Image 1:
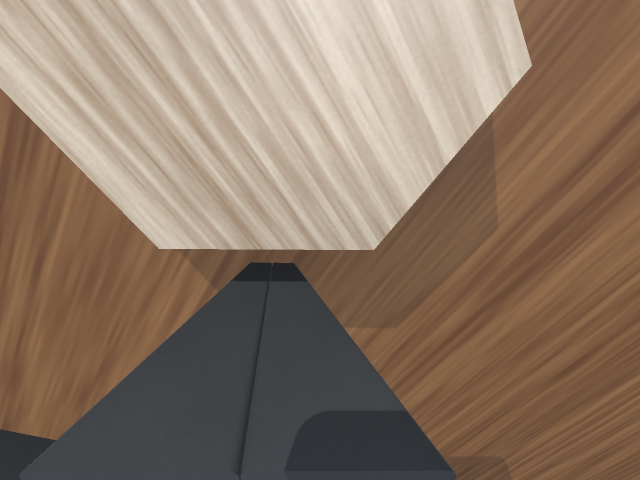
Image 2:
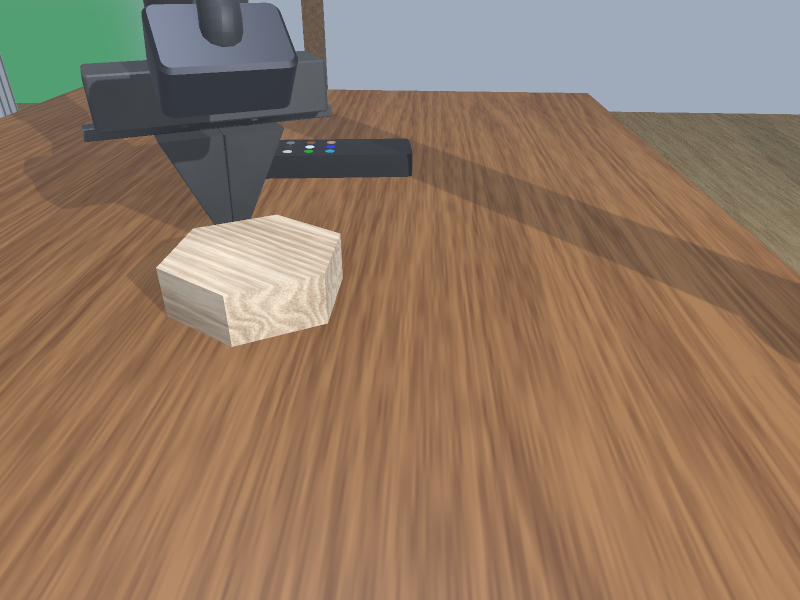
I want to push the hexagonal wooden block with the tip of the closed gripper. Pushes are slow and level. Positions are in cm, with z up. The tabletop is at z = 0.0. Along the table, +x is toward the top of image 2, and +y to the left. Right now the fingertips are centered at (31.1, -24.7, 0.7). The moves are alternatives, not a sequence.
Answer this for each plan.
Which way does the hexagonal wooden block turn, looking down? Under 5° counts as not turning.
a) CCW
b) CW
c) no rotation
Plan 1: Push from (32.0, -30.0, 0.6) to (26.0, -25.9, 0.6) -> a
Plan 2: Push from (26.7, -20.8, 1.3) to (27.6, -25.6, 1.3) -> b
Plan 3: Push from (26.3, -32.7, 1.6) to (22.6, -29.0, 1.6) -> b
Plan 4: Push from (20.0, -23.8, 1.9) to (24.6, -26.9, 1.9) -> c
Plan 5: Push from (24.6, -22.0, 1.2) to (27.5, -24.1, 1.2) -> b
